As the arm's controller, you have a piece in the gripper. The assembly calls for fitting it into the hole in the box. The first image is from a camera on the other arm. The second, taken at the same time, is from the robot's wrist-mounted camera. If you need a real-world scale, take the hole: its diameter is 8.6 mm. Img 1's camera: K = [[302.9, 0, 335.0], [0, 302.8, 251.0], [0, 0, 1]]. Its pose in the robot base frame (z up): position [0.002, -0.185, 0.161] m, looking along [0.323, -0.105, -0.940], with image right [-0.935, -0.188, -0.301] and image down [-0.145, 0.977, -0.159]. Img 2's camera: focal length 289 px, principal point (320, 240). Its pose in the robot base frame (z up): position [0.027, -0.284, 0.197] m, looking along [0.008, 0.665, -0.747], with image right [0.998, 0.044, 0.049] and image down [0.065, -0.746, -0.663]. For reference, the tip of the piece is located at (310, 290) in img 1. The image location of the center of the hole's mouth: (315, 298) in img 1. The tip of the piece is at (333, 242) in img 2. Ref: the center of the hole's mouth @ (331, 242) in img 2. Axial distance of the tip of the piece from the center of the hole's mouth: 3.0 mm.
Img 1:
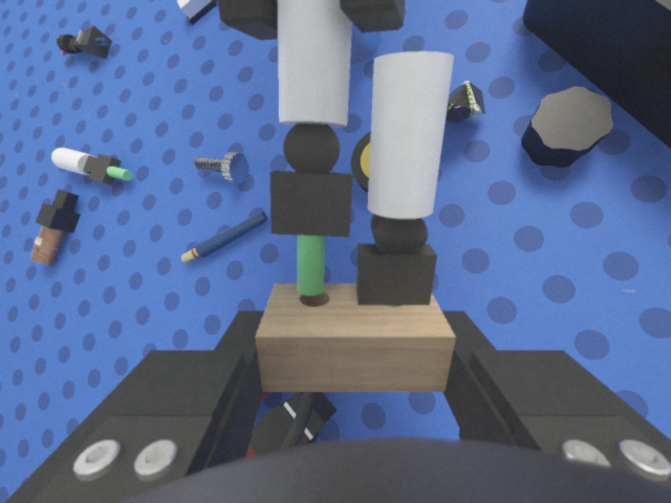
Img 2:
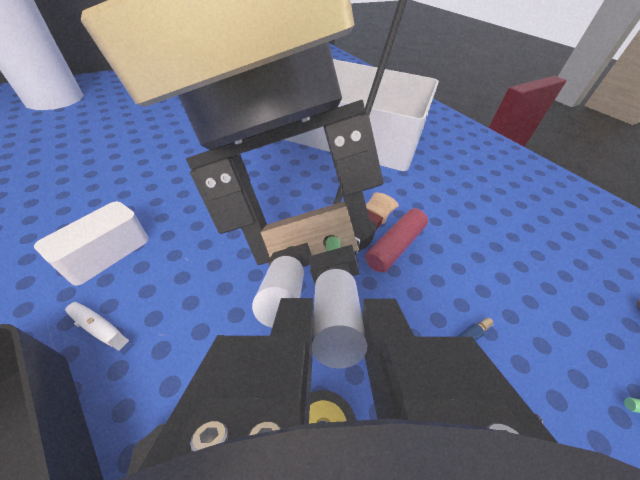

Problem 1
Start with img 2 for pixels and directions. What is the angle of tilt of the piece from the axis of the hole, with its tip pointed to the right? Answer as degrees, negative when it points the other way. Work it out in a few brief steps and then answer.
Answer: Tip at (333, 242)
50 mm back along its center line: (336, 295)
If it were straight, that would be at (337, 281)
The difference has a component of 2.5 px to the left
At about 2.68 px/mm, that's 2.5 / 2.68 = 0.9 mm
Its rear end leans asin(0.9 / 50) = 1° that way, so its tip points to the right
So: +1
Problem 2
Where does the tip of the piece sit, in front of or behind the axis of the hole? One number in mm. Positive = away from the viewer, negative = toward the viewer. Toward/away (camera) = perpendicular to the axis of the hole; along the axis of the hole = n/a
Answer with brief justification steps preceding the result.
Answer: Img 2: tip at (333, 242), hole at (331, 242)
Img 1: tip at (310, 290), hole at (315, 298)
Let g be the gap along the axis, d the offset away from img 2's camera, and s the offset to the right in img 2
s ≈ 1.1 mm
In img 2 it looks 0.1 mm out along the axis: 0.29 g + 0.96 d - 0.01 s = 0.1
In img 1 it looks 2.3 mm out along the axis: 0.84 g + 0.52 d + 0.14 s = 2.3
Solving: g = 3.1 mm, d = -0.8 mm
So: -0.8
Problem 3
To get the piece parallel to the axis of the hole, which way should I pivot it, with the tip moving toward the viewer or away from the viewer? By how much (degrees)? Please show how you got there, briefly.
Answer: If it were straight, the piece would be seen about 17° from end-on
It's seen about 24° from end-on
Its rear end leans 24 - 17 = 7° away from the viewer, so its tip points toward the viewer
So: away, 7°
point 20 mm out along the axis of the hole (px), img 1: (312, 233)
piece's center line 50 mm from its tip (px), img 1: (313, 96)
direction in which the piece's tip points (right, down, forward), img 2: [0.02, -0.39, 0.92]
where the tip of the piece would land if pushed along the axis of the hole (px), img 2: (332, 240)
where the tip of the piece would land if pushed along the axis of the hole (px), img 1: (310, 299)
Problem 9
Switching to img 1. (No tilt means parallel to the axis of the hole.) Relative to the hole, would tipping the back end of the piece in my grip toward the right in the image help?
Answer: No
